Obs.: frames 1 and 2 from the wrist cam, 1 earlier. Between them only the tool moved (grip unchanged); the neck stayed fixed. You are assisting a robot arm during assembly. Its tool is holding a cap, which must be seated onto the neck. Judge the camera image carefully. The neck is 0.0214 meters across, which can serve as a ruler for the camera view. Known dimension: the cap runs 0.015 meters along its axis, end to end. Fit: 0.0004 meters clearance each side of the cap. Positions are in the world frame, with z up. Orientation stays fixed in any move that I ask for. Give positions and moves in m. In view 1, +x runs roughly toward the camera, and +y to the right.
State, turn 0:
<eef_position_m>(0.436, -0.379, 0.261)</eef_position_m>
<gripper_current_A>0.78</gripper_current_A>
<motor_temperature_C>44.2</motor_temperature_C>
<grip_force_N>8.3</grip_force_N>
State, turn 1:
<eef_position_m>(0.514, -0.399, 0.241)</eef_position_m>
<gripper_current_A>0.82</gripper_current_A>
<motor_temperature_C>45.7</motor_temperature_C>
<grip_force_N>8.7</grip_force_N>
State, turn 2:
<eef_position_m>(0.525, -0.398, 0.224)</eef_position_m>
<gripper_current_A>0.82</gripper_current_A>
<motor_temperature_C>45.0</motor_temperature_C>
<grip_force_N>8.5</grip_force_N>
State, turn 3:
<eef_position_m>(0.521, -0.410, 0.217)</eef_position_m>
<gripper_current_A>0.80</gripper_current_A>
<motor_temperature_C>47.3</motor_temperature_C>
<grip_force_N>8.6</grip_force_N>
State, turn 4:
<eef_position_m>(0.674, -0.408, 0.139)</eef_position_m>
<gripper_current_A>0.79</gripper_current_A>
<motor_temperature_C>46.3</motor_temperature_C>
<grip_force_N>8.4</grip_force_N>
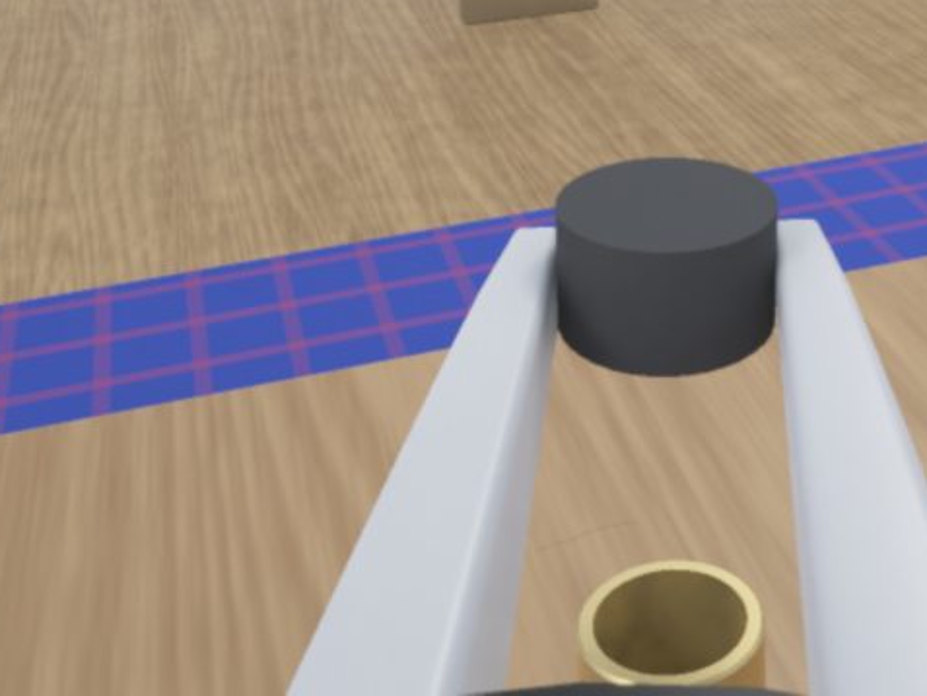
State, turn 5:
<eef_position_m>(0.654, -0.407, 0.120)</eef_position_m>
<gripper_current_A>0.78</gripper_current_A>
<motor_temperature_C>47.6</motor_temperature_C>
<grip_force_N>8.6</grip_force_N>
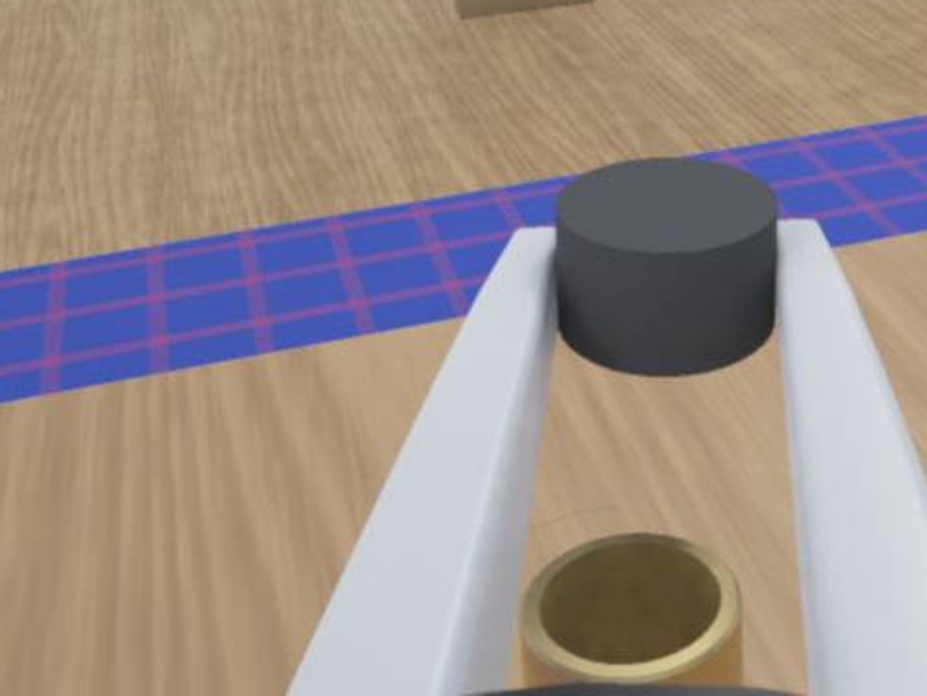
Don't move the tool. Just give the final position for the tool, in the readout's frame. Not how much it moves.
(0.654, -0.407, 0.120)

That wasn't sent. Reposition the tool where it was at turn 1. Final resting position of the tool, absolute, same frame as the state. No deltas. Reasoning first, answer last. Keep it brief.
Now at (0.654, -0.407, 0.120)
Move by (-0.140, 0.008, 0.121)
x: 0.654 - 0.140 = 0.514
y: -0.407 + 0.008 = -0.399
z: 0.120 + 0.121 = 0.241
=> (0.514, -0.399, 0.241)
